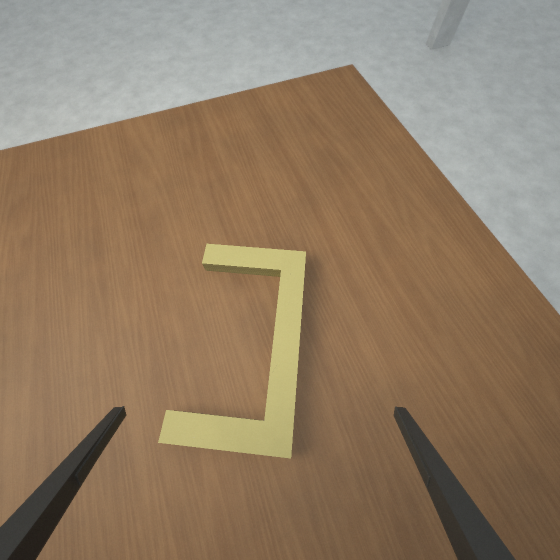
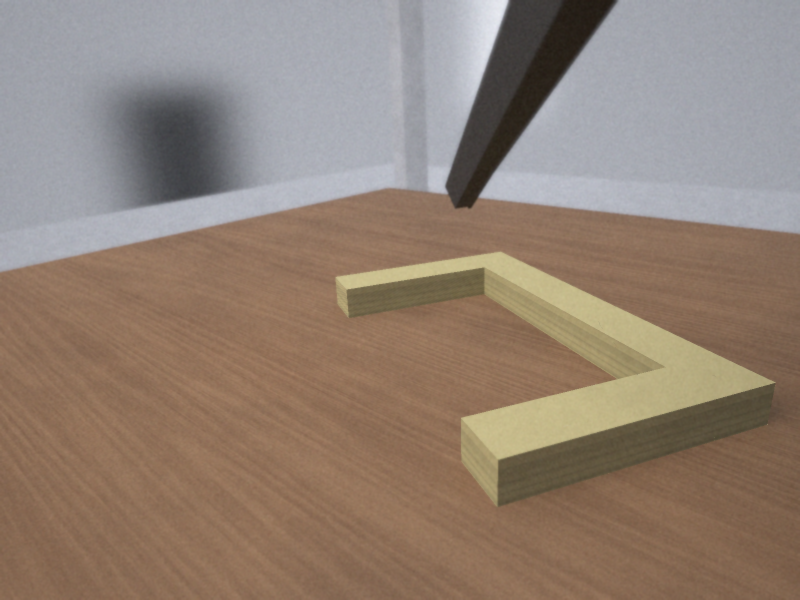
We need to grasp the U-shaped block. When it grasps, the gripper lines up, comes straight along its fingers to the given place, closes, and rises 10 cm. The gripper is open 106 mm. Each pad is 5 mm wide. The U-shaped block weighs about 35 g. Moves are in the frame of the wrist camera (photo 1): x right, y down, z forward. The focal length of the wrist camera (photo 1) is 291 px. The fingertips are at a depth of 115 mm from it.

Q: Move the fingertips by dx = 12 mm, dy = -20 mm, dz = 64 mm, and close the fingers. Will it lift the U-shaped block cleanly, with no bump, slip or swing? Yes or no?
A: Yes
